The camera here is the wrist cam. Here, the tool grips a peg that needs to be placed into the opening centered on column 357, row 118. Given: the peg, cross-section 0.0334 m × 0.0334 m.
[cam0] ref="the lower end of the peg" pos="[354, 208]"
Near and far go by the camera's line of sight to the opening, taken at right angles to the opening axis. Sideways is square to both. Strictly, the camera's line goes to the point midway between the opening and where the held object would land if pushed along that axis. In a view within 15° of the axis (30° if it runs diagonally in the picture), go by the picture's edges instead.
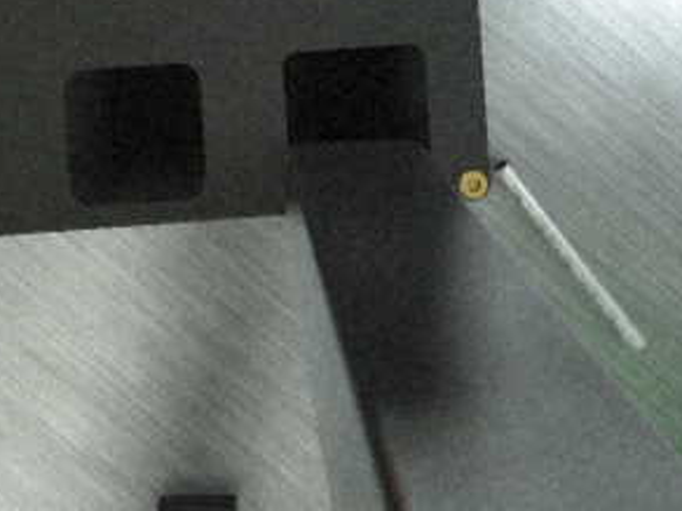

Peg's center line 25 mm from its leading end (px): [378, 262]
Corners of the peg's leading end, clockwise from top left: [285, 144], [421, 139], [421, 271], [287, 278]
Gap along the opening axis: 1.8 mm
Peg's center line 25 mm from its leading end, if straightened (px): [371, 256]
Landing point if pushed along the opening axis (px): [353, 205]
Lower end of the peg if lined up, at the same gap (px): [358, 120]
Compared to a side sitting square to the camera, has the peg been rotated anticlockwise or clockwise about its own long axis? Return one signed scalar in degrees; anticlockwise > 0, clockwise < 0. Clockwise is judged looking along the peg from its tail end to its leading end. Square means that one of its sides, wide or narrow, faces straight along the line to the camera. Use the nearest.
-22.8
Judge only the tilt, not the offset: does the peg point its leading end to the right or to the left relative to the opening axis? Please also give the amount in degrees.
1.6° left
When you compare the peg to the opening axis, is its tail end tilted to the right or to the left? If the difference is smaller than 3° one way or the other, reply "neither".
neither
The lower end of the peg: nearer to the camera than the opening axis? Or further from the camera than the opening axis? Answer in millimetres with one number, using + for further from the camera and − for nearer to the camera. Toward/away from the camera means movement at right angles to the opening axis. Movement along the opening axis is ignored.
19.3
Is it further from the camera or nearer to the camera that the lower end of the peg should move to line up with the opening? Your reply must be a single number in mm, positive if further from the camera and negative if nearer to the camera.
-19.3
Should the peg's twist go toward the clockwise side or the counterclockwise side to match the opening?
counterclockwise
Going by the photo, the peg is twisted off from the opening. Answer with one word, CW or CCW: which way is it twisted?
CW
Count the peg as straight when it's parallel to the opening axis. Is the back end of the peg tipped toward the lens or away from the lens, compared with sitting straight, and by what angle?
Away from the lens, 4.0°
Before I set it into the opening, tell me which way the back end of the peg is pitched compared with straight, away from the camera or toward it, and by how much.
Away from the camera by 4.0°
